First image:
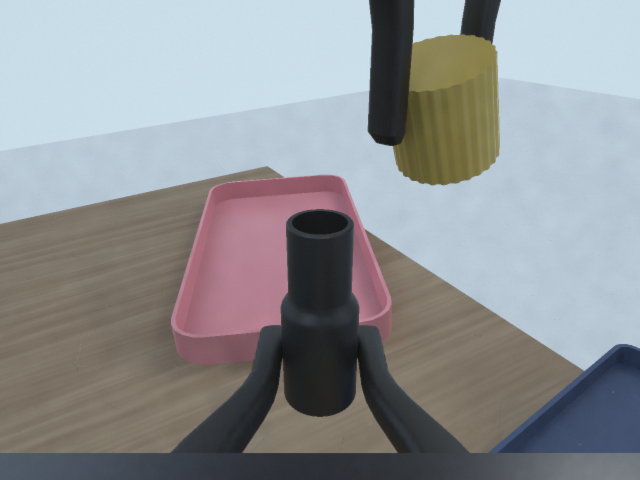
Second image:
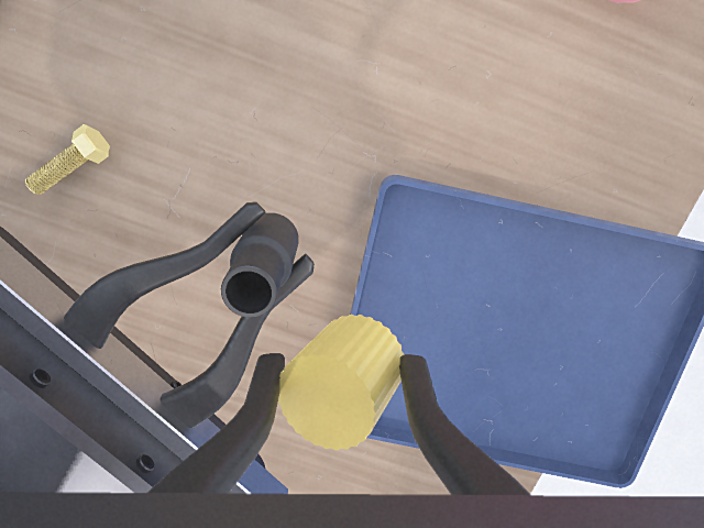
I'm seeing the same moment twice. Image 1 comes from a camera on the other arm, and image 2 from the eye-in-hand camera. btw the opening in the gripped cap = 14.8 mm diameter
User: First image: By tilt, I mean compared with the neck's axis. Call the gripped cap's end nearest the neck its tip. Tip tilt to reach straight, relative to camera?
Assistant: 18° toward the camera.

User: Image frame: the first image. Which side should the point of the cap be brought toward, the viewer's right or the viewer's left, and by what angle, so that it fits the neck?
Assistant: The viewer's left, 13°

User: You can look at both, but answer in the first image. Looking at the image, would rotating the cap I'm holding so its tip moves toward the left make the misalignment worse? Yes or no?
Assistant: No

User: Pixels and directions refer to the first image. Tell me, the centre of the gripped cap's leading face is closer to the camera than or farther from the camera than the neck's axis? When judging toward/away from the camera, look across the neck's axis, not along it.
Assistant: farther

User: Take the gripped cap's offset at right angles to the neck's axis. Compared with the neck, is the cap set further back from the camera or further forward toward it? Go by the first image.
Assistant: Further back
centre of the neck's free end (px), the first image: (319, 222)
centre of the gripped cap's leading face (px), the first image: (446, 153)
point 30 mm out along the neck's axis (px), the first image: (319, 52)
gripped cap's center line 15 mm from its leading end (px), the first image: (438, 84)
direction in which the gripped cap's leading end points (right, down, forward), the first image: [0.26, 0.70, 0.66]
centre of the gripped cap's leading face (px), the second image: (360, 357)
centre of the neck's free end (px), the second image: (248, 292)
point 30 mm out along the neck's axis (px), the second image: (220, 358)
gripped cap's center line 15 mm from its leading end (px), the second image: (333, 391)
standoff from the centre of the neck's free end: 9.7 mm
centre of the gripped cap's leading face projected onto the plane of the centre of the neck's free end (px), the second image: (359, 336)
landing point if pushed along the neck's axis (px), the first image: (441, 198)
